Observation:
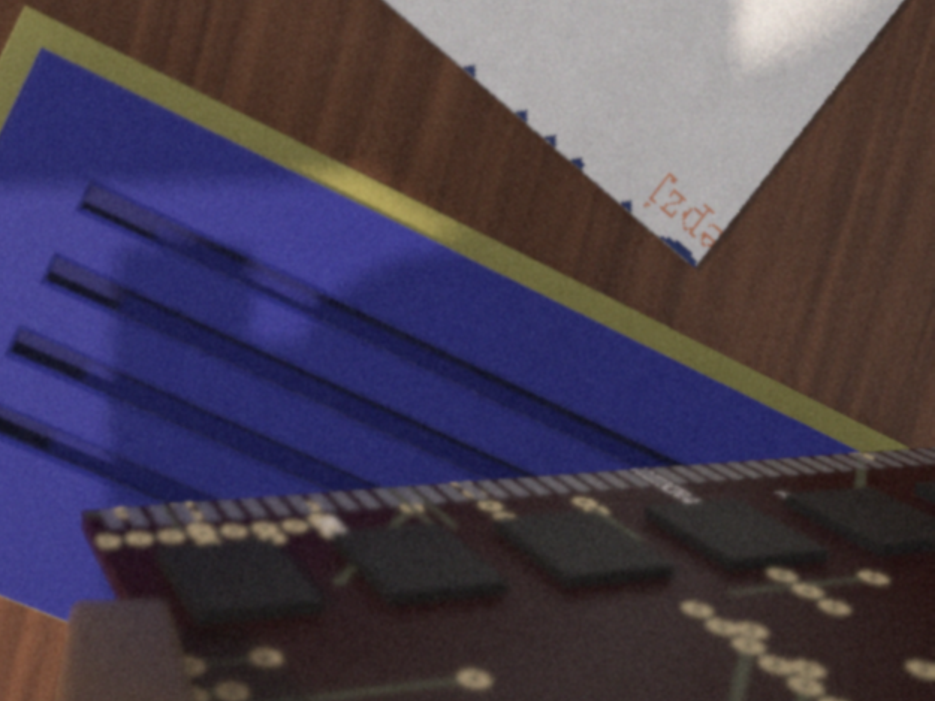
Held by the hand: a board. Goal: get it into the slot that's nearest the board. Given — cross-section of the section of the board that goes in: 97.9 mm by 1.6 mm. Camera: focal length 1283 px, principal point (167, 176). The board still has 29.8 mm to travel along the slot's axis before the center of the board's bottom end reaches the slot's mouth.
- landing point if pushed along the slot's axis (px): (473, 383)
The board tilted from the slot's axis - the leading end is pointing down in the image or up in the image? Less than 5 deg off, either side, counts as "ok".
ok
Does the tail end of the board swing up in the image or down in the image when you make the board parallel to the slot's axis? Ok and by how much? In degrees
up, 1.1 deg
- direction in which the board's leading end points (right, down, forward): [-0.27, -0.15, 0.95]
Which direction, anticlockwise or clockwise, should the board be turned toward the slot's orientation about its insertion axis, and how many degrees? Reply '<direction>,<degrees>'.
clockwise,24.5
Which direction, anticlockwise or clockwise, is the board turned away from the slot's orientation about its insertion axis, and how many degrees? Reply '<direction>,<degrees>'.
anticlockwise,24.5
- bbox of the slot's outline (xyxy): [93, 190, 807, 543]
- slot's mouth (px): (475, 379)
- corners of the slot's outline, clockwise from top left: (105, 190), (807, 523), (796, 543), (93, 214)
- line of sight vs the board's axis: 40.7 deg
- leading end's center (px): (606, 478)
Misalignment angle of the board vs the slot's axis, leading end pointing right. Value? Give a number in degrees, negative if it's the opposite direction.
-5.8
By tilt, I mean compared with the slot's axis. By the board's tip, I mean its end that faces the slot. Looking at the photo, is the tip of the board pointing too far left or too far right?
It's pointing too far left.
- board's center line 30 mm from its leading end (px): (867, 641)
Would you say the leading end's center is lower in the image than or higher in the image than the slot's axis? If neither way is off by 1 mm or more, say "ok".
ok
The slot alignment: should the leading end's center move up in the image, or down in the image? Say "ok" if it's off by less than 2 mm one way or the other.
ok
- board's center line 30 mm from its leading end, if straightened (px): (830, 638)
